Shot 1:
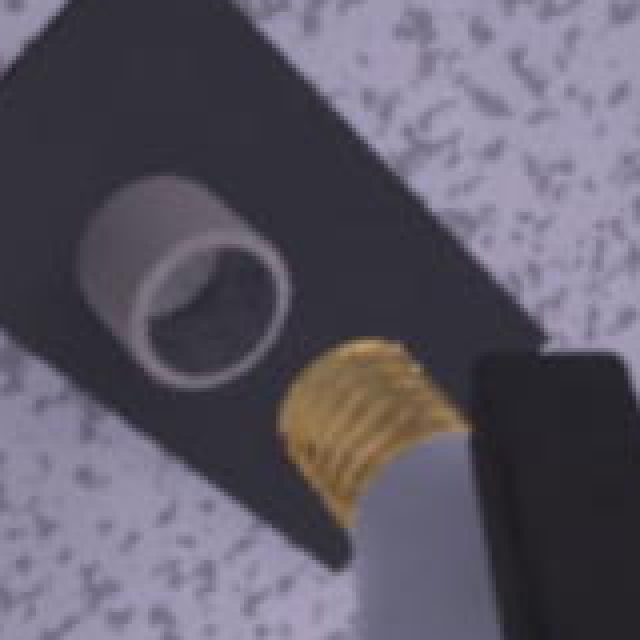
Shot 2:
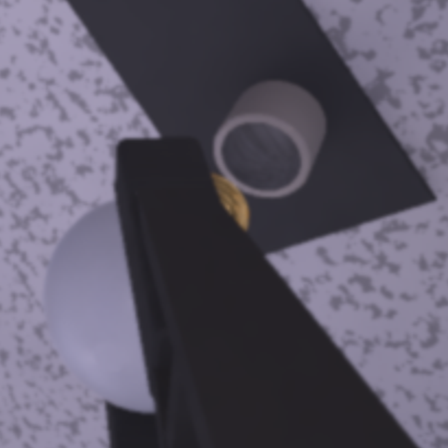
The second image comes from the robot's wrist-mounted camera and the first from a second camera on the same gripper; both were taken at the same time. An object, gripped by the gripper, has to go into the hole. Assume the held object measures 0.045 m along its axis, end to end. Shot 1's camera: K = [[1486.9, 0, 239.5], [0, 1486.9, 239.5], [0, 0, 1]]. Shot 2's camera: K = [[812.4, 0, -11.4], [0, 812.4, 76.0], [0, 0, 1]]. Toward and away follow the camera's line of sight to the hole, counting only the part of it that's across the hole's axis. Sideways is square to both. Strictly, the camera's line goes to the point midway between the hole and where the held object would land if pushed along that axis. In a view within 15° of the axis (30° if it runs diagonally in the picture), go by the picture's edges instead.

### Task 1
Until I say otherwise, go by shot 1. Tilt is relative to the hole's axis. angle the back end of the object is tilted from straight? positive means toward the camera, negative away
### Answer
-6°

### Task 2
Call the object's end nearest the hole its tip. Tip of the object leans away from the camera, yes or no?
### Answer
No

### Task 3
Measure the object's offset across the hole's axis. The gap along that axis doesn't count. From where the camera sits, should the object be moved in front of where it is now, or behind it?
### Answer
in front

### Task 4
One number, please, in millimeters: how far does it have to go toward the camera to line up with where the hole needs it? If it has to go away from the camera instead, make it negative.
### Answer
+2.2 mm

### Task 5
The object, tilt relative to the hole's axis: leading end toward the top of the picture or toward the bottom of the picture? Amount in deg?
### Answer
5 degrees up
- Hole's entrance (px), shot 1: (213, 312)
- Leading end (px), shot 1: (344, 398)
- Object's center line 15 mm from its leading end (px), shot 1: (432, 507)
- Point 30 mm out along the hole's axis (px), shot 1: (365, 467)
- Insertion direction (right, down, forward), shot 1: [-0.44, -0.39, 0.81]
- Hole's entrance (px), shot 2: (260, 157)
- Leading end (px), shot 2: (208, 208)
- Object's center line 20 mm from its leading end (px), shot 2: (171, 262)
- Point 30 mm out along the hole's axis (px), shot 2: (212, 248)
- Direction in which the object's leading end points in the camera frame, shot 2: [0.49, -0.27, 0.83]
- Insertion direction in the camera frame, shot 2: [0.50, -0.40, 0.76]
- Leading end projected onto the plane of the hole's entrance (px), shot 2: (240, 152)
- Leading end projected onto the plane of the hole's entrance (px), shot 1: (246, 303)

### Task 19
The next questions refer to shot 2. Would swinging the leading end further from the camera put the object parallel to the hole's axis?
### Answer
No

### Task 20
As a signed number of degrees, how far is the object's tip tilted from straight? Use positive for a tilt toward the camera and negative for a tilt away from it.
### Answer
-8°
